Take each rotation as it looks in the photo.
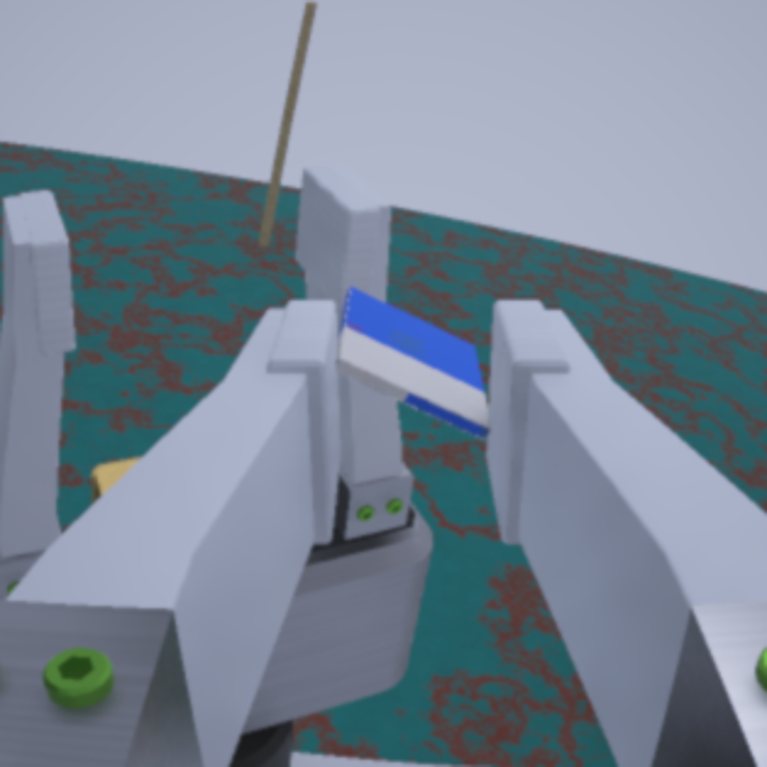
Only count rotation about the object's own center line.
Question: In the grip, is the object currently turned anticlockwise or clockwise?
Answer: clockwise
